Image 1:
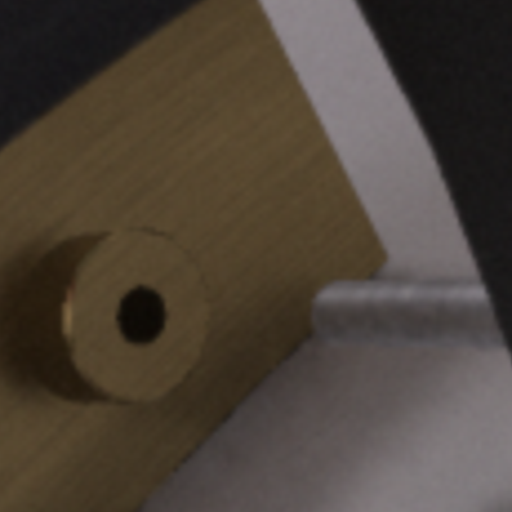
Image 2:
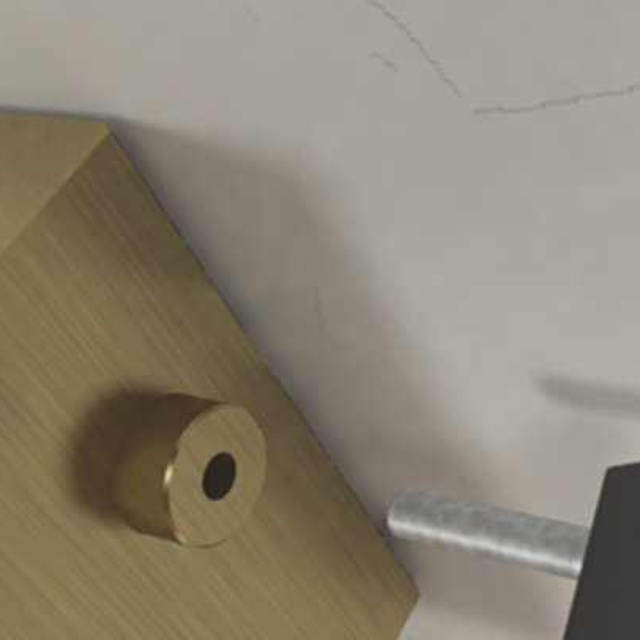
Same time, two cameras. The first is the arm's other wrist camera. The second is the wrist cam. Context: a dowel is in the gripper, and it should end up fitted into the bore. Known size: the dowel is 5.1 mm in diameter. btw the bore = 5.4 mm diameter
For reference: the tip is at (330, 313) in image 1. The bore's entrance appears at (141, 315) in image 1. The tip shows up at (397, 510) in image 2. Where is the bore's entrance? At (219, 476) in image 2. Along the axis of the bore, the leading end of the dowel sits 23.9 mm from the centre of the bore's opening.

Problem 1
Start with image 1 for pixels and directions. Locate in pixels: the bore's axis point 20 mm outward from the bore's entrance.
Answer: (290, 309)
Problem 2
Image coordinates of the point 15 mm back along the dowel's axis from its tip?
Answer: (475, 313)
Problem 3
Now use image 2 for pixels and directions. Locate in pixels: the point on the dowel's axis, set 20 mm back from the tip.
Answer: (566, 550)
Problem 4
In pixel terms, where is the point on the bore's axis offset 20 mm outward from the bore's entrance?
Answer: (365, 510)
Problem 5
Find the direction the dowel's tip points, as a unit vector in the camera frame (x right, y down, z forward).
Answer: [-0.88, -0.08, 0.46]
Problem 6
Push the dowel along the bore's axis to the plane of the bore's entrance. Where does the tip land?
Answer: (221, 469)
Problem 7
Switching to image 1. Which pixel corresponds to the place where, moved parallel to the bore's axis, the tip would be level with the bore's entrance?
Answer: (147, 319)
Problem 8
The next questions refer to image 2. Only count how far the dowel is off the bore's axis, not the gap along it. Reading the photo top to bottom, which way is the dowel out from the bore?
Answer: Toward the top
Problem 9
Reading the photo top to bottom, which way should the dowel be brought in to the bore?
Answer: Toward the bottom
